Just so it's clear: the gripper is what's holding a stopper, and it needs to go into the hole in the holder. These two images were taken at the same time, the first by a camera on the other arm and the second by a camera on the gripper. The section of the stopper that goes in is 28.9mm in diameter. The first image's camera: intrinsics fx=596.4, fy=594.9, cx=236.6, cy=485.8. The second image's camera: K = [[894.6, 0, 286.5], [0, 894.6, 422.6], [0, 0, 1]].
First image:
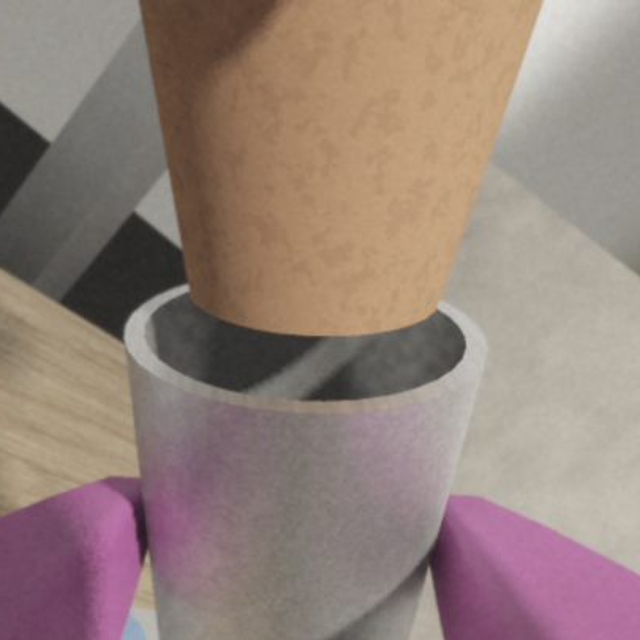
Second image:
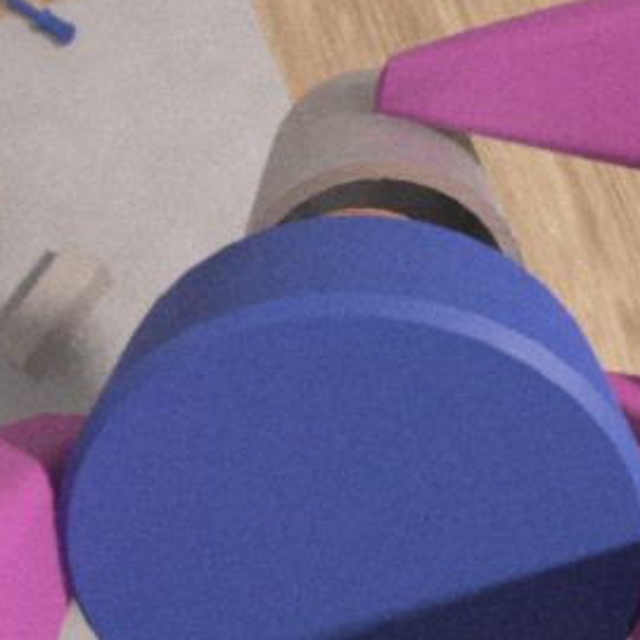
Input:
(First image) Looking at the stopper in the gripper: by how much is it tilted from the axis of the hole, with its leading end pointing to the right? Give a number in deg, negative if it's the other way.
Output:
0.2
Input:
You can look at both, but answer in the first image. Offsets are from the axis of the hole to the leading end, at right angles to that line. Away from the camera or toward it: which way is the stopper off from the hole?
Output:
away
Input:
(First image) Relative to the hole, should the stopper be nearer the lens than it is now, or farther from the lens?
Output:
Nearer
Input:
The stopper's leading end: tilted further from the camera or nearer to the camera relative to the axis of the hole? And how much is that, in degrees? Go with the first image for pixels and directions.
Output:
Nearer, 1.3 degrees
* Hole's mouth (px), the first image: [302, 325]
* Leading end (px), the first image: [312, 290]
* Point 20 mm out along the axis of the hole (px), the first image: [321, 69]
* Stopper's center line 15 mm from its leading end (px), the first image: [326, 103]
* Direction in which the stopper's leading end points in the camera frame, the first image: [0.00, 0.81, 0.58]
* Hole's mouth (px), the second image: [376, 311]
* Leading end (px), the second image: [359, 312]
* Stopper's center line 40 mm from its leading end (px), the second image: [349, 544]
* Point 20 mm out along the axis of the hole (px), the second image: [381, 399]
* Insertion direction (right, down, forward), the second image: [0.06, -0.52, 0.85]
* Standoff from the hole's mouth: 3 mm
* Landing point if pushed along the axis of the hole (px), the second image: [359, 302]
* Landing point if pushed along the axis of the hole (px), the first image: [309, 318]
